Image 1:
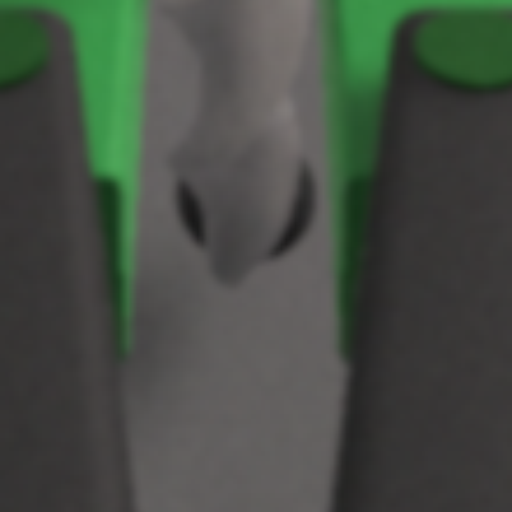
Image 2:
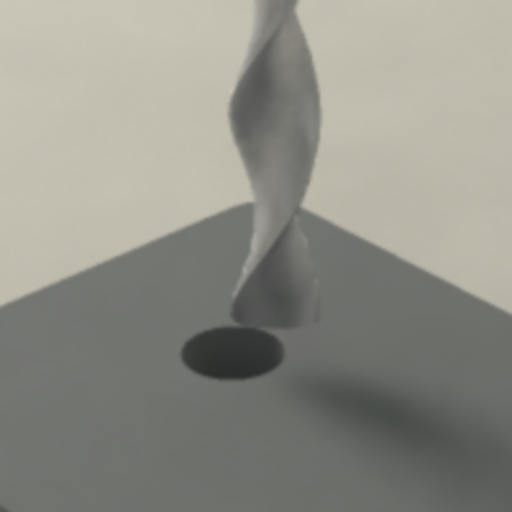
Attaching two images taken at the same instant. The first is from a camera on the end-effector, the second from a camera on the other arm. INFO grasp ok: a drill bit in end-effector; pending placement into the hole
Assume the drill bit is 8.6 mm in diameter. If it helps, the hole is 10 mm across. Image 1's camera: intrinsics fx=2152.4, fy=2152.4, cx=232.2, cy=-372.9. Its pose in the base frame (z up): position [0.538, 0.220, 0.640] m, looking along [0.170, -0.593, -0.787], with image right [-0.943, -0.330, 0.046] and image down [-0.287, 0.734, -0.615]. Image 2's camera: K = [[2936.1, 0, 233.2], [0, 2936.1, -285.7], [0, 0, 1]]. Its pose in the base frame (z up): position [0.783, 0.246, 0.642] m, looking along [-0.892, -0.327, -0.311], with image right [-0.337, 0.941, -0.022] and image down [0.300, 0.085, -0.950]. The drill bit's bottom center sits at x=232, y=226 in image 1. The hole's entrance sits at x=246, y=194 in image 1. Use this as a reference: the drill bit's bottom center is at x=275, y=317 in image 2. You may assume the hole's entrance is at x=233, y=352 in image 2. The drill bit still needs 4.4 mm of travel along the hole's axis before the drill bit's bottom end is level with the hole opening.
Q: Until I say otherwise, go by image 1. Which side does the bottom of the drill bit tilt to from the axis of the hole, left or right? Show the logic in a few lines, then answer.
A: Bottom at x=232, y=226
30 mm back along its center line: x=232, y=21
If it were straight, that would be at x=257, y=16
The difference has a component of 23.5 px left
At about 17.71 px/mm, that's 23.5 / 17.71 = 1.3 mm
Its top leans asin(1.3 / 30) = 2° that way, so its bottom points right
=> Right

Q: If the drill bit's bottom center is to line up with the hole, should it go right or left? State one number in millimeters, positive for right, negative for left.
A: 0.7

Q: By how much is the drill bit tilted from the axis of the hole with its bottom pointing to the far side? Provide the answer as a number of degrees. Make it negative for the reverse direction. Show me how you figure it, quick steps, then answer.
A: Bottom at x=232, y=226
30 mm back along its center line: x=232, y=21
If it were straight, that would be at x=257, y=16
The difference has a component of 8.2 px to the near side
At about 15.91 px/mm, that's 8.2 / 15.91 = 0.5 mm
Its top leans asin(0.5 / 30) = 1° that way, so its bottom points to the far side
=> 1

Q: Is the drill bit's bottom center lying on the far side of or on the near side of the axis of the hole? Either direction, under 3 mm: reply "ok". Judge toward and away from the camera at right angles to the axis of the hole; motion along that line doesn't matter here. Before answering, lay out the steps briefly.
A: Image 1: bottom at x=232, y=226, hole at x=246, y=194
Image 2: bottom at x=275, y=317, hole at x=233, y=352
Let g be the gap along the axis, d the offset away from image 1's camera, and s the offset to the right in image 1
s ≈ -0.7 mm
In image 1 it looks -2.2 mm out along the axis: 0.4 g + 0.92 d = -2.2
In image 2 it looks 3.1 mm out along the axis: 0.86 g + 0.07 d + 0.5 s = 3.1
Solving: g = 4.4 mm, d = -4.3 mm
=> Near side
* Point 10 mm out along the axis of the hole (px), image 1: x=253, y=133
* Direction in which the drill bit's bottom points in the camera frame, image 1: [0.00, 0.61, 0.80]
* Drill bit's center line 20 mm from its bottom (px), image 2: x=274, y=130
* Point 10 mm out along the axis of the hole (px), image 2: x=230, y=259
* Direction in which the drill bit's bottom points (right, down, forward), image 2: [0.01, 0.93, 0.35]
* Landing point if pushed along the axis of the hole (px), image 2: x=276, y=358
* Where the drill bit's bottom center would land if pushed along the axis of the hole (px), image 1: x=229, y=251

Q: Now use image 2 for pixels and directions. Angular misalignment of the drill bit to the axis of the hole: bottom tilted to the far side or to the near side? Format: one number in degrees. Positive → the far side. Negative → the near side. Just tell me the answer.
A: 3
